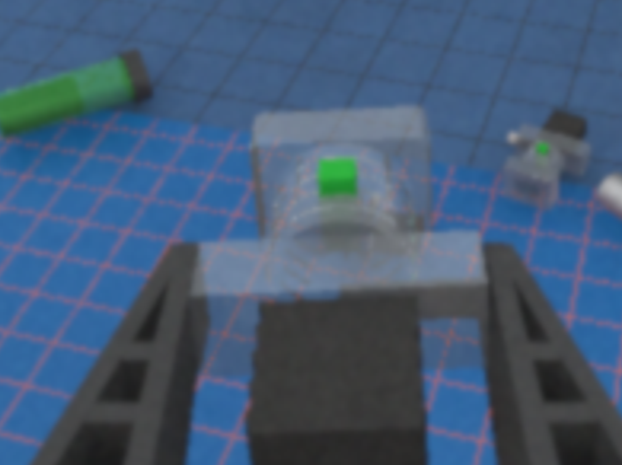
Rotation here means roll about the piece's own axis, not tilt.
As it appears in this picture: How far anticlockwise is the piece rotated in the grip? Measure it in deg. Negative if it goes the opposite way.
3.5
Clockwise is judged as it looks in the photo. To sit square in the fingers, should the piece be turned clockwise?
yes
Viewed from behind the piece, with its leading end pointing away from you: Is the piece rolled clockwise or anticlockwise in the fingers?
anticlockwise
